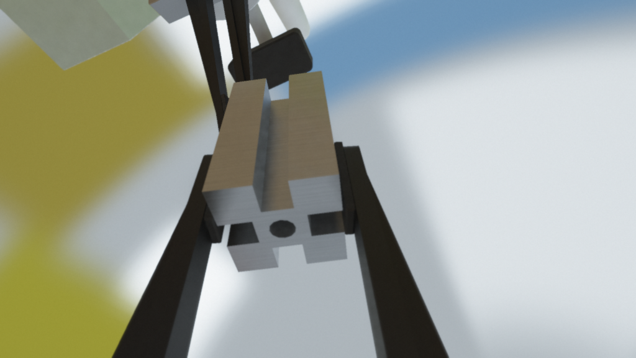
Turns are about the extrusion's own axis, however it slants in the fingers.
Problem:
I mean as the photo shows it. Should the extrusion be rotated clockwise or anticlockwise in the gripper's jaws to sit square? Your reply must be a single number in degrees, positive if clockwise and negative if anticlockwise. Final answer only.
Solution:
+5
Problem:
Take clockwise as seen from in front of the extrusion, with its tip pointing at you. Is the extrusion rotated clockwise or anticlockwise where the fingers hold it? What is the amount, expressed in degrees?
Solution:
Clockwise, 5°
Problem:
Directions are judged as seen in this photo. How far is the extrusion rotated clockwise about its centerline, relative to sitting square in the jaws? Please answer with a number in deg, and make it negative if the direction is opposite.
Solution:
-5
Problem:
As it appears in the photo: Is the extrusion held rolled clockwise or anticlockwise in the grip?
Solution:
Anticlockwise
